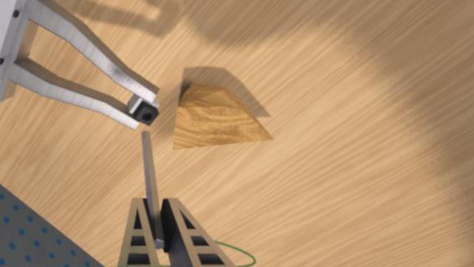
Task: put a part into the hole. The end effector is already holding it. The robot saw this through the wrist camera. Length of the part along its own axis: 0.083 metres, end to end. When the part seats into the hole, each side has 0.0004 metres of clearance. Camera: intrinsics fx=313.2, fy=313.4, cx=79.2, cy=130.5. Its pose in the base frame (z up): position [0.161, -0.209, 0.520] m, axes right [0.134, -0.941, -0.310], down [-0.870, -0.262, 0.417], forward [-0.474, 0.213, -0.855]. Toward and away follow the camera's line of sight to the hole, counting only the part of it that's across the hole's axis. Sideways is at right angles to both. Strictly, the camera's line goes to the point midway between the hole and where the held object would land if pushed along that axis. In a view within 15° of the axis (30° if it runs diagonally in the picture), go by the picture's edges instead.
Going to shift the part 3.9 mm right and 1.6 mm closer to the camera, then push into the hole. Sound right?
No. Tilt the part's rear end 5 degrees right and 7 degrees farther from the camera, pivoting on its tip. Turn it 12 degrees clockwise, as seen from its rear end. Then make that move, and push it straight in.
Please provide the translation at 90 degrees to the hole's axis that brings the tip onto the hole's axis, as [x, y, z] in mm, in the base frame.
[3.2, -2.6, -0.6]
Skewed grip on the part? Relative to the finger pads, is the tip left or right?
Right
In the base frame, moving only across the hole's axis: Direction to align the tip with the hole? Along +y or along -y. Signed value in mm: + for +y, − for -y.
-2.6
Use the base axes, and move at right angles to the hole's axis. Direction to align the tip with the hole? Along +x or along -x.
+x
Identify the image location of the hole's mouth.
(146, 116)
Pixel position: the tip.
(145, 133)
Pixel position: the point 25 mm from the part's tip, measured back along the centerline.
(148, 157)
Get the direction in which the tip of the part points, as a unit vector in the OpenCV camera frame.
[0.13, -0.49, 0.86]
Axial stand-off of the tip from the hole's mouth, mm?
15.1 mm
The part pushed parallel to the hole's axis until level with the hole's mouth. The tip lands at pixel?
(141, 120)
